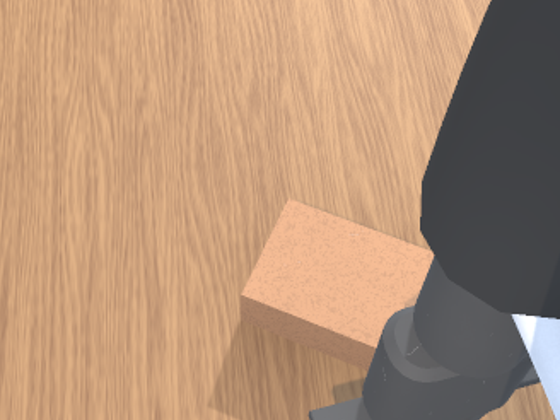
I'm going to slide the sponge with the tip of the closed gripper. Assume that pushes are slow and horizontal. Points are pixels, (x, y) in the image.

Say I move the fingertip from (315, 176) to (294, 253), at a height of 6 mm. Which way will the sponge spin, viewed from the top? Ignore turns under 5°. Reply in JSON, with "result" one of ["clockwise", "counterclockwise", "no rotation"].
{"result": "counterclockwise"}
